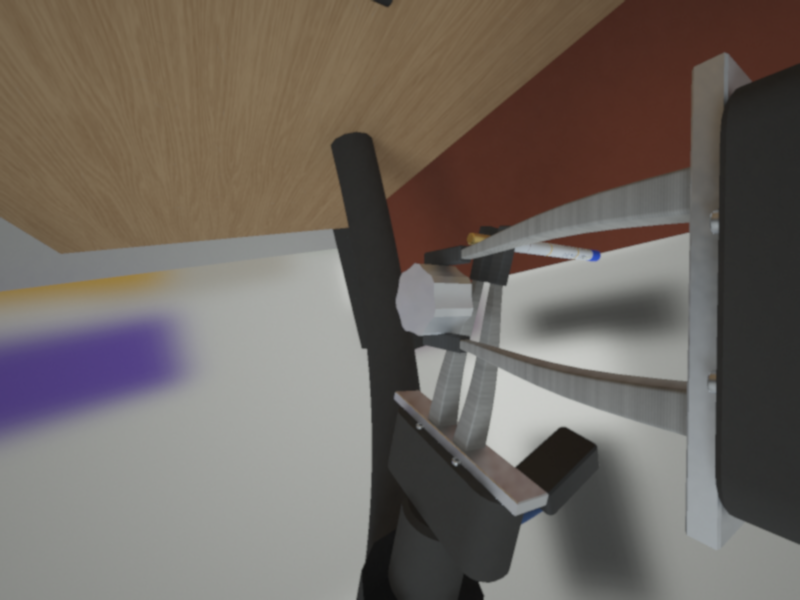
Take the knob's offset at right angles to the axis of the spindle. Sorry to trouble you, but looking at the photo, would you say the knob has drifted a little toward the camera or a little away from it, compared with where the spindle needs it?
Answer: away
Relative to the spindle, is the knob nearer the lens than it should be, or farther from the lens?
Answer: Farther
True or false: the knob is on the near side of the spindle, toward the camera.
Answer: False
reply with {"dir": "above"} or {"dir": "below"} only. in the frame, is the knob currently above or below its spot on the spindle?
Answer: {"dir": "below"}
